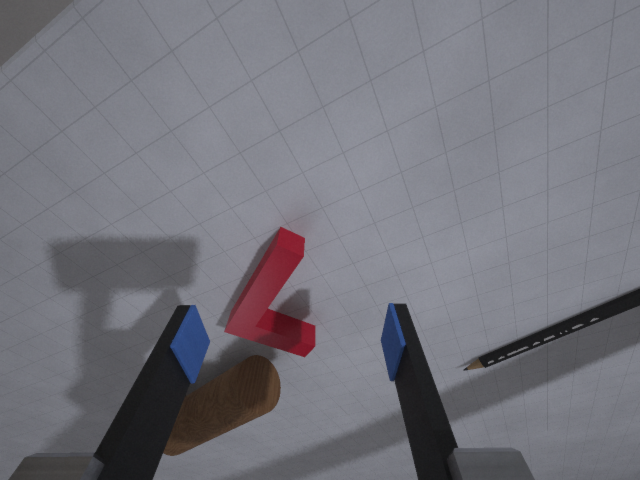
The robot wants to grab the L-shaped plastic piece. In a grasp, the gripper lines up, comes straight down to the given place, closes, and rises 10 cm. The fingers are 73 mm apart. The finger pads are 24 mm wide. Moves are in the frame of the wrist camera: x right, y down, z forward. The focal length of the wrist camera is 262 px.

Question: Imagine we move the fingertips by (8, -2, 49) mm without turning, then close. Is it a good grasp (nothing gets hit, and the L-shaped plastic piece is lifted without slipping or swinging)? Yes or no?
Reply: No

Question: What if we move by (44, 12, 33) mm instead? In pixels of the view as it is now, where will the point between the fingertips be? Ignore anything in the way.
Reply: (382, 326)

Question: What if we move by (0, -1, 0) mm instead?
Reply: (294, 319)

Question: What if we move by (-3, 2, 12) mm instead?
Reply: (289, 319)

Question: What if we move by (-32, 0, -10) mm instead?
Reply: (204, 331)

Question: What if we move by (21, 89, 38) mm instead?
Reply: (339, 464)

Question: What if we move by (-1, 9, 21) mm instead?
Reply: (295, 327)

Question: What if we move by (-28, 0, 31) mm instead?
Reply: (246, 304)
